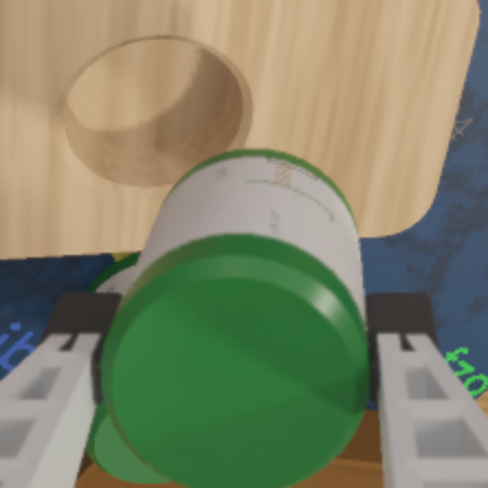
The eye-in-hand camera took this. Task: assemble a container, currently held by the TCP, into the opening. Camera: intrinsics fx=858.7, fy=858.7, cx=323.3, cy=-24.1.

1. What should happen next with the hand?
Tilt the container's rear end 13° to the right and 17° away from the viewer, pivoting on its leading end. Shift the container 14 mm to the left and 4 mm toward the viewer. Then slide it straight in.
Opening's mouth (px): [156, 121]
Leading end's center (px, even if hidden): [257, 239]
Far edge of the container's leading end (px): [267, 321]
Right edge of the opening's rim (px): [243, 101]
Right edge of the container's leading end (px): [346, 225]
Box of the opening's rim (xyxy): [64, 44, 244, 192]
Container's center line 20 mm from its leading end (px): [247, 300]
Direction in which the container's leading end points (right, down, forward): [0.00, -0.19, 0.98]
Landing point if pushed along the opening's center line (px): [224, 120]
